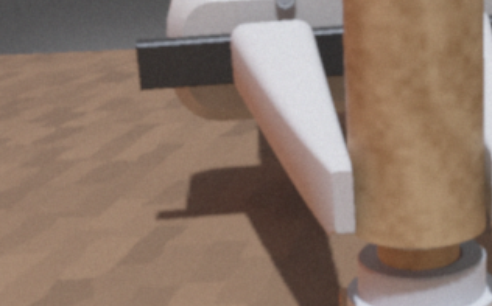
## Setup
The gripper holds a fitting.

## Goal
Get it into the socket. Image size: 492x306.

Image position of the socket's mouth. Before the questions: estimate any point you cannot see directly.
(420, 253)
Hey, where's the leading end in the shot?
(418, 256)
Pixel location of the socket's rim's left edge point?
(378, 254)
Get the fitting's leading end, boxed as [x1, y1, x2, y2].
[379, 243, 457, 270]
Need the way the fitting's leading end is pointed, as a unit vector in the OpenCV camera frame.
[0.04, 0.96, 0.28]
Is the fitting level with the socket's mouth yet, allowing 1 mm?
Yes
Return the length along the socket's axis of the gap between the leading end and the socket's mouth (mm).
1 mm
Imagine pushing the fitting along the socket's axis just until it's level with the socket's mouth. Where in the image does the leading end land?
(418, 259)
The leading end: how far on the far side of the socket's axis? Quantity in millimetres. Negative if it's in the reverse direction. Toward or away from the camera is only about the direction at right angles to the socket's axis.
-3
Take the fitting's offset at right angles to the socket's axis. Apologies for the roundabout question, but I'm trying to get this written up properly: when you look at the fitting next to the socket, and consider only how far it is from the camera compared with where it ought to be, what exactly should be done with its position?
Move it farther from the camera
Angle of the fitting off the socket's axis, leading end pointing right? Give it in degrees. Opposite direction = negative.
-1
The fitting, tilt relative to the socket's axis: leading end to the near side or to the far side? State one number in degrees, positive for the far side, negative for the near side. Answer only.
-3
